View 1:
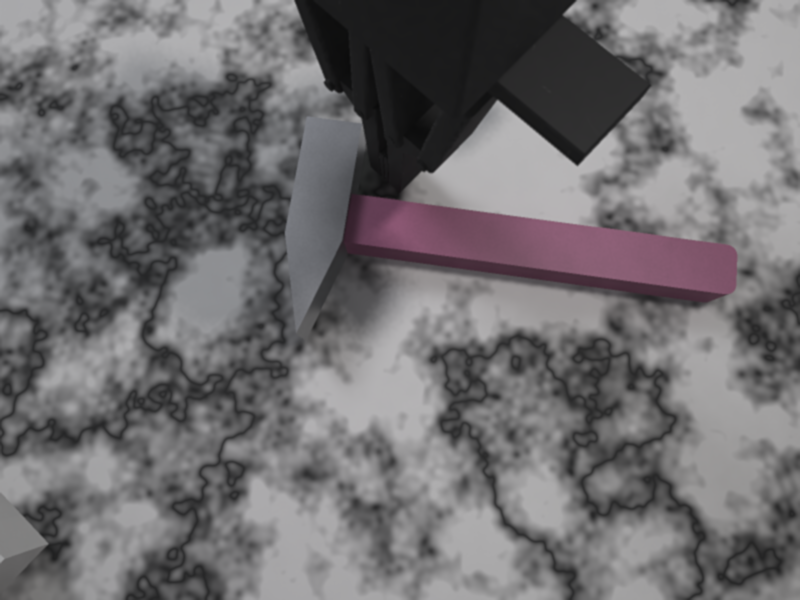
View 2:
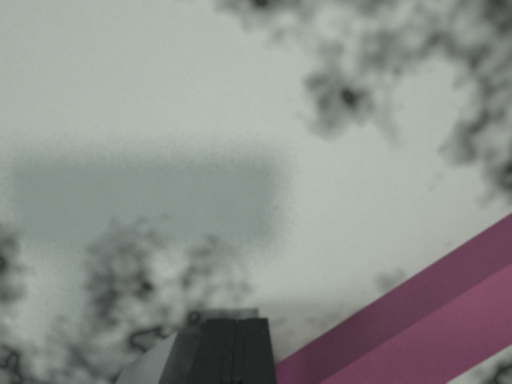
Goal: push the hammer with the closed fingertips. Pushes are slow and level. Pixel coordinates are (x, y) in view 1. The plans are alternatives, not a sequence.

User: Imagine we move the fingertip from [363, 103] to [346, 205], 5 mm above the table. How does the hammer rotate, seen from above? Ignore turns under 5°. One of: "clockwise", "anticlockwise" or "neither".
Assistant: neither

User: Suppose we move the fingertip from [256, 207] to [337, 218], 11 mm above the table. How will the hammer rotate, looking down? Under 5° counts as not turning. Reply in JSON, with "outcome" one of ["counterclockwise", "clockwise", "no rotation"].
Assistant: {"outcome": "no rotation"}

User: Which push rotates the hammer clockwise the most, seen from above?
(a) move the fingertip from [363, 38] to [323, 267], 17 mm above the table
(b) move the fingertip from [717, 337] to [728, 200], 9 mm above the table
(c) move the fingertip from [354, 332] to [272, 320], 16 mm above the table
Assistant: (c)
